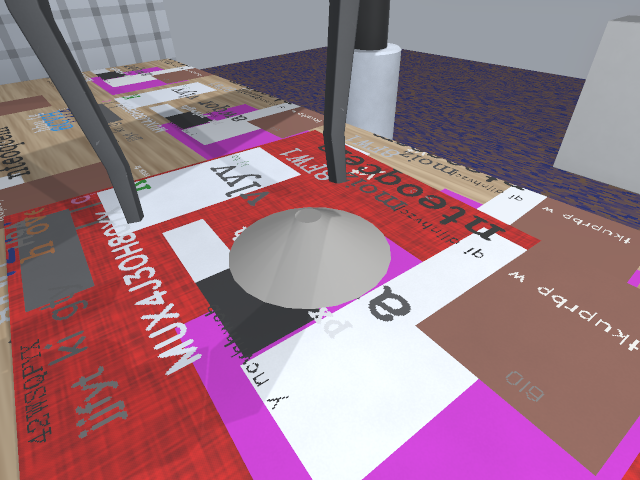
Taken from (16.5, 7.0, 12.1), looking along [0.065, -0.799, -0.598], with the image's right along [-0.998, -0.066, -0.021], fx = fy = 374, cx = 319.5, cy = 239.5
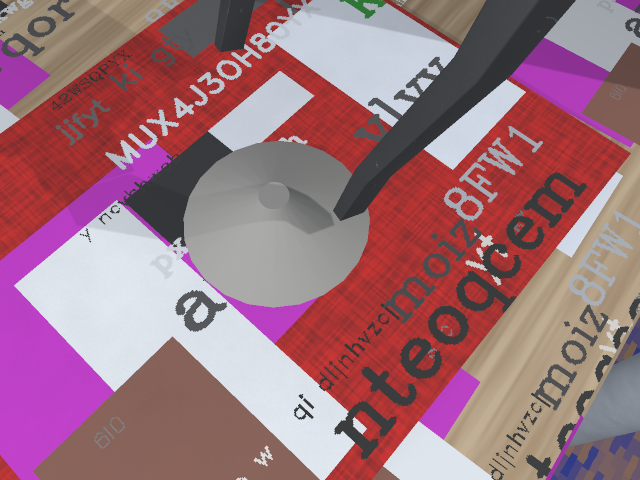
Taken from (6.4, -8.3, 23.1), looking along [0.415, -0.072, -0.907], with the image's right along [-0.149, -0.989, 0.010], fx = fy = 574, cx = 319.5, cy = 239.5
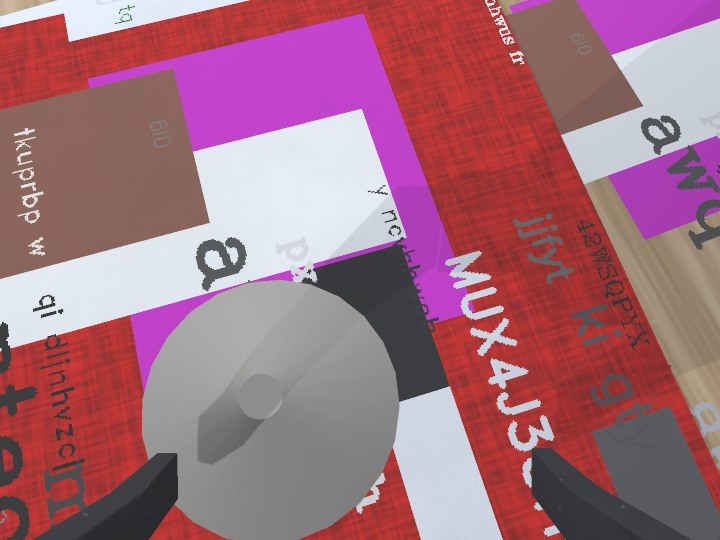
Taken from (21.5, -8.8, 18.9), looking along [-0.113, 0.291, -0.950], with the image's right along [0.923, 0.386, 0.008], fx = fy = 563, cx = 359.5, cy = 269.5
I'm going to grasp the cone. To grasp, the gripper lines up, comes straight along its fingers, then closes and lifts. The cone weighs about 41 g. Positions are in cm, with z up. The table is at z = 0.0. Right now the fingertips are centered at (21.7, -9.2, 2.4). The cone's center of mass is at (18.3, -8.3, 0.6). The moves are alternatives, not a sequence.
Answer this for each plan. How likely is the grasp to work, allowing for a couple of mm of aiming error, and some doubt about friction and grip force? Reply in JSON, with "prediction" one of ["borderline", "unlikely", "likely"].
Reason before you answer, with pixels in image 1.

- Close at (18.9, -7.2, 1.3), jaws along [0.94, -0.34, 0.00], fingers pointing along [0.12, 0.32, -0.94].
Open fingertips: (212, 220) and (394, 267)
Their height above the table: 1.3 cm
Way in: clear.
The fingers overlap it by 1.1 cm from their tips.
They meet a corner or a slope.
That's too steep for friction to hold.
Answer: {"prediction": "unlikely"}

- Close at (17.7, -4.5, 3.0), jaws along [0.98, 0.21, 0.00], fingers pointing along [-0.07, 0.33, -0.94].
Open fingertips: (187, 264) and (432, 237)
Their height above the table: 3.0 cm
Way in: clear.
Between the pads: nothing. They close 2.5 cm to the side of it.
Answer: {"prediction": "unlikely"}
